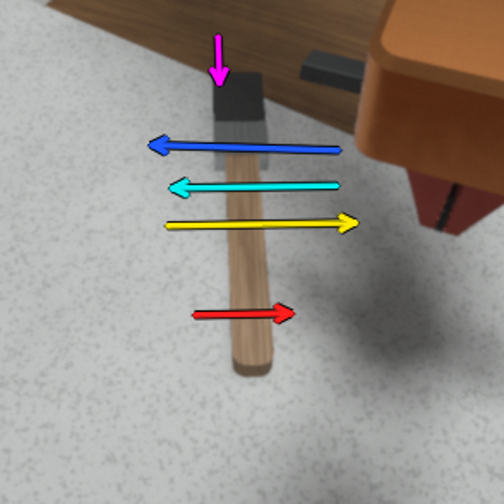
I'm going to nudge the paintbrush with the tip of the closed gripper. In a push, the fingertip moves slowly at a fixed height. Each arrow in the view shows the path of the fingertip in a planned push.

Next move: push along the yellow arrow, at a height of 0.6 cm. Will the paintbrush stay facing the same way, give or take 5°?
No.
